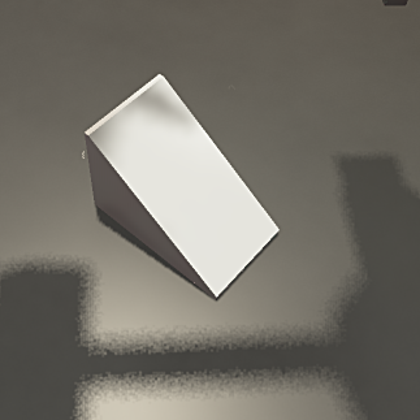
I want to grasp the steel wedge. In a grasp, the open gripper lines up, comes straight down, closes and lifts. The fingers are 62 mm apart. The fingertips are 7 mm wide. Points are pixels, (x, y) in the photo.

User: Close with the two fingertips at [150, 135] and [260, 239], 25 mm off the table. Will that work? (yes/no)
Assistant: no
